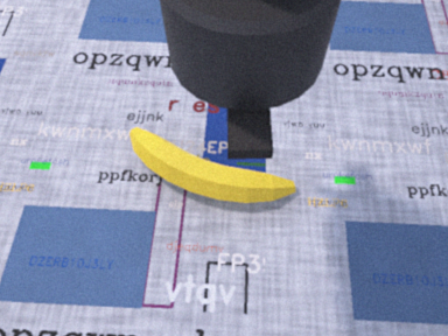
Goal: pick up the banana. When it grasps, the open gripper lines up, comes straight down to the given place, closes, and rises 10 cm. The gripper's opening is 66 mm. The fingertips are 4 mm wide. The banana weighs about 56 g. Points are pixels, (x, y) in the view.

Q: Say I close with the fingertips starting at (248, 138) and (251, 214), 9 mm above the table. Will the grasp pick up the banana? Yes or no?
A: Yes
